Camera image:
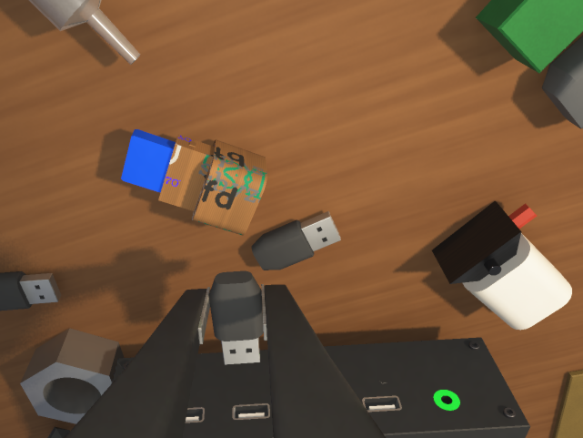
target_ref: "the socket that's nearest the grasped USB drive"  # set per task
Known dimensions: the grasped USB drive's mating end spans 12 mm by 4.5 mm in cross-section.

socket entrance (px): (251,411)
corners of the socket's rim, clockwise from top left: (234,406), (267,404), (268,416), (234,418)
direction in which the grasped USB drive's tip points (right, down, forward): [0.05, 0.85, 0.52]
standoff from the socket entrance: 29.7 mm
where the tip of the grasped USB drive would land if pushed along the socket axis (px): (247,413)

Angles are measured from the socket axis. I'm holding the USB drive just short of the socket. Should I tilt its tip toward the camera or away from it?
Away from the camera.

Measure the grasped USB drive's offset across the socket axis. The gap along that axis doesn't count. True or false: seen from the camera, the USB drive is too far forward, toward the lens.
True

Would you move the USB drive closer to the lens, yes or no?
No

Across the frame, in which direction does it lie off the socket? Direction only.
left

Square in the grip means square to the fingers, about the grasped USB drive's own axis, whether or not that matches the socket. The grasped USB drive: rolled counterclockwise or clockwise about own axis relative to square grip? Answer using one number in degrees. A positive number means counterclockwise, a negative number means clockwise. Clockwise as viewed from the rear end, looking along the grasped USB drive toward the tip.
0

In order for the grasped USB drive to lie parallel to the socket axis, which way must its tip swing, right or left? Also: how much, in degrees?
0°
